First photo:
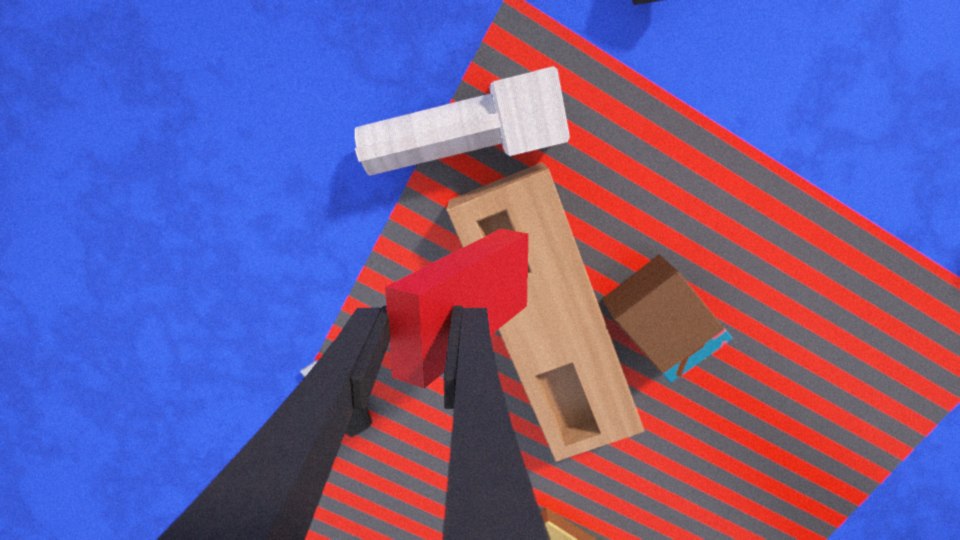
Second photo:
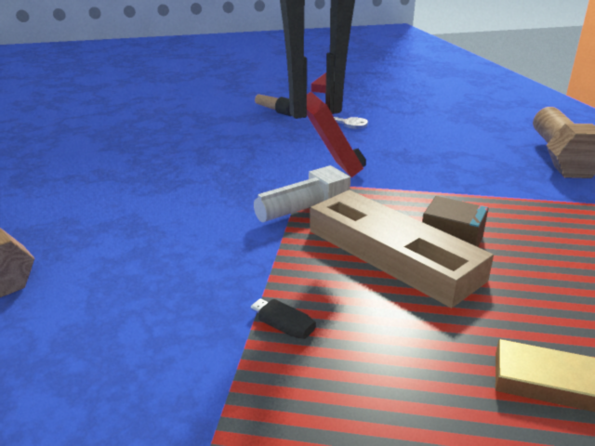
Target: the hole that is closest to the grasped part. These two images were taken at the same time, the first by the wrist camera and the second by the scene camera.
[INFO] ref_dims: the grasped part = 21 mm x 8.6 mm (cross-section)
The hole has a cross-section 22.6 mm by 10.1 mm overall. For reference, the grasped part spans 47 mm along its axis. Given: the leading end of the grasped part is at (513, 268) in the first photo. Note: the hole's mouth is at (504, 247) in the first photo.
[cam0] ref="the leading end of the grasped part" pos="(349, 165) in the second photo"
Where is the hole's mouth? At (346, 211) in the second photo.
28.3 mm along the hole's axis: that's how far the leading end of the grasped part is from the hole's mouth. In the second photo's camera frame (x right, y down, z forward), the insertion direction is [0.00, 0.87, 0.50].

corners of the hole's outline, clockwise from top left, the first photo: (476, 222), (506, 210), (531, 272), (502, 283)
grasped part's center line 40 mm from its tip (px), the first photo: (426, 324)
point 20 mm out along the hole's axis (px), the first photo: (507, 266)
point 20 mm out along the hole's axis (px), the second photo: (348, 180)
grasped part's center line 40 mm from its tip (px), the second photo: (318, 113)
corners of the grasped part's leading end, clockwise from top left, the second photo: (335, 162), (347, 153), (363, 168), (351, 177)
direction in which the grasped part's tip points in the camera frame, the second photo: [0.47, 0.63, 0.62]
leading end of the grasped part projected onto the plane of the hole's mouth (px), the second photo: (347, 208)
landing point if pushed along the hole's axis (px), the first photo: (508, 240)
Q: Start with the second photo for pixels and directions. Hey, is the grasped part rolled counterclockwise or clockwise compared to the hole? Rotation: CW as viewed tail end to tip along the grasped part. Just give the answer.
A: clockwise
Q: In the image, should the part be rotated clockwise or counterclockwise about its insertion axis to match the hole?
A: counterclockwise
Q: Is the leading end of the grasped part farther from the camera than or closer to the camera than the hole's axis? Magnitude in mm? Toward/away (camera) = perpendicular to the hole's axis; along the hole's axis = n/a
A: farther, 2.7 mm
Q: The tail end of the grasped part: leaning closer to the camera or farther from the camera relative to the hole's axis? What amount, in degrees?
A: closer, 18°
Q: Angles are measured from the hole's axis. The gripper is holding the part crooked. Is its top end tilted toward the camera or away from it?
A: toward
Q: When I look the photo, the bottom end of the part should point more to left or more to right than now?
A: left
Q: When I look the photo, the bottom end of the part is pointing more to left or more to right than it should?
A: right
